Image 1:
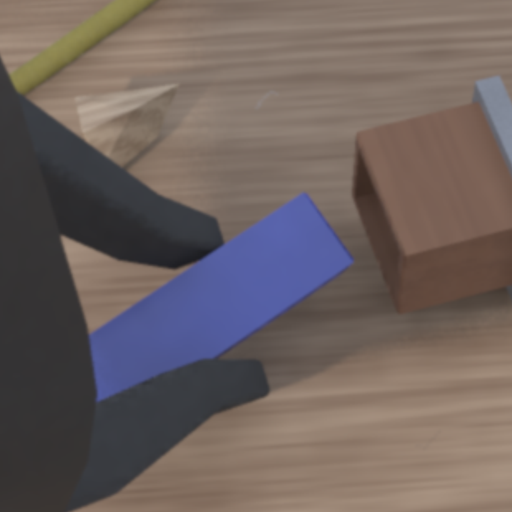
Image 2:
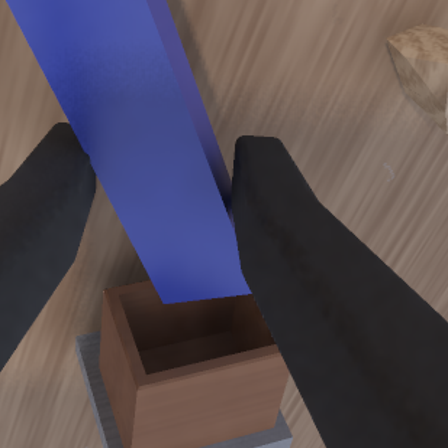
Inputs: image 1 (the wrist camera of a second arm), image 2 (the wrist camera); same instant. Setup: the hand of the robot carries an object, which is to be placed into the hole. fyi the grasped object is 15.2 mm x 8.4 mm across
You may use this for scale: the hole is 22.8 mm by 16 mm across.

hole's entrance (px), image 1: (376, 224)
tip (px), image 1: (325, 231)
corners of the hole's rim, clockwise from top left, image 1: (358, 147), (399, 252), (394, 299), (354, 197)
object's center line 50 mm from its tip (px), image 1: (97, 385)
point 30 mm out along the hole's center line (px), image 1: (214, 265)
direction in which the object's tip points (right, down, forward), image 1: [0.79, -0.54, 0.27]
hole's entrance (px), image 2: (197, 318)
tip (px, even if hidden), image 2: (210, 278)
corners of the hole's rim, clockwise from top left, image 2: (118, 294), (242, 268), (279, 343), (146, 375)
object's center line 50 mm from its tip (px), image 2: (115, 60)
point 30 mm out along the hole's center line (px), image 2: (218, 192)
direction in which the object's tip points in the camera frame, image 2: [0.28, 0.70, 0.66]
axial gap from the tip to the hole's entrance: 8.9 mm
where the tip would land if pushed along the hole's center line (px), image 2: (205, 312)
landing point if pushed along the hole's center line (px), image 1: (373, 219)
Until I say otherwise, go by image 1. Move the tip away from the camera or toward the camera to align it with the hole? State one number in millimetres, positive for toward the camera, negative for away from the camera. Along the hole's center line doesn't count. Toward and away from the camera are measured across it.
1.7
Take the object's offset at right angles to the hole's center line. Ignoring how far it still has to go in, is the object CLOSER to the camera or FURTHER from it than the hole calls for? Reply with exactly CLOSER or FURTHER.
FURTHER
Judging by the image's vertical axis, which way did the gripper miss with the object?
Up
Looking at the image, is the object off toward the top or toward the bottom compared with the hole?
It's off toward the top of the image.
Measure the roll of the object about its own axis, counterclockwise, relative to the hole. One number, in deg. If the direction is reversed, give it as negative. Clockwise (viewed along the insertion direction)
-21
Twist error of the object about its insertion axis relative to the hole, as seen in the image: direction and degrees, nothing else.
clockwise 21°
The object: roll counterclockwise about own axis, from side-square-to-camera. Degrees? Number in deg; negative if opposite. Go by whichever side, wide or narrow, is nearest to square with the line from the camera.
5
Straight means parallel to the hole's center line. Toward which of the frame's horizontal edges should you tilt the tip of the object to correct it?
Toward the bottom edge
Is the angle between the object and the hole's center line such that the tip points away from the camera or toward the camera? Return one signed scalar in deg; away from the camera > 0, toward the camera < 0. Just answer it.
10
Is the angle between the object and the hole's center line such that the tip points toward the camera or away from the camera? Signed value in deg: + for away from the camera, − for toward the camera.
10
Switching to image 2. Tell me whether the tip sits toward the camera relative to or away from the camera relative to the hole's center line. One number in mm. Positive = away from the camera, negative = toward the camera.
1.6
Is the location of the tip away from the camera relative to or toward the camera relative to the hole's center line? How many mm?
away, 1.6 mm
